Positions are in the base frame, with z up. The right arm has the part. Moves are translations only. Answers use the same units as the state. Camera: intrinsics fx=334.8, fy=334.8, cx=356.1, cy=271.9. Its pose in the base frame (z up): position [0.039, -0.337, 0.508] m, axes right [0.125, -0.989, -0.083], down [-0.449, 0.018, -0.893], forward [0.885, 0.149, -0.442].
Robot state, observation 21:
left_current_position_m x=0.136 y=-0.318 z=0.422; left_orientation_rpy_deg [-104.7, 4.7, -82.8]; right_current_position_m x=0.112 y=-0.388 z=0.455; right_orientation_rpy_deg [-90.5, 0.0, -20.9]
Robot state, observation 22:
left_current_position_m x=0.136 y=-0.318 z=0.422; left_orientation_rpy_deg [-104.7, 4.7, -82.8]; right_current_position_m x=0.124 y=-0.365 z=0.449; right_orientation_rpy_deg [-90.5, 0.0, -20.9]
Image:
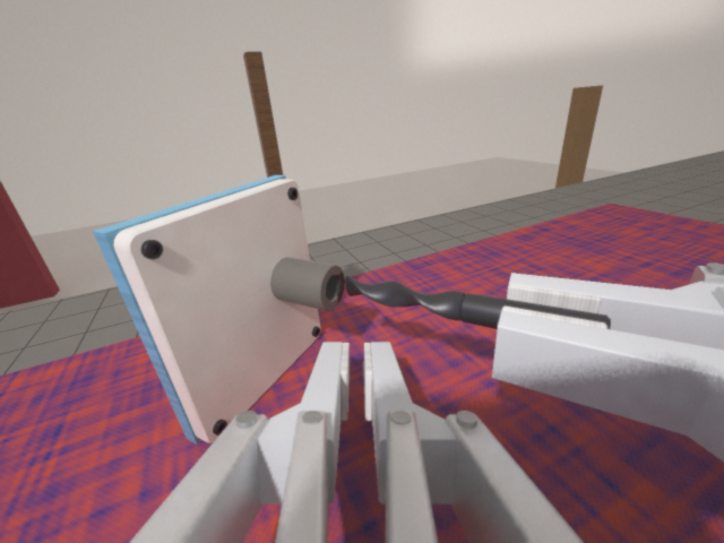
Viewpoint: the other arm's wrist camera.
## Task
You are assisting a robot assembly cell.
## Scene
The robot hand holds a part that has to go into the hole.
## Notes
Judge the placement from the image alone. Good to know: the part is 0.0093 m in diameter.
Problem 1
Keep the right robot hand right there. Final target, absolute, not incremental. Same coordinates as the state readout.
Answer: x=0.124 y=-0.365 z=0.449
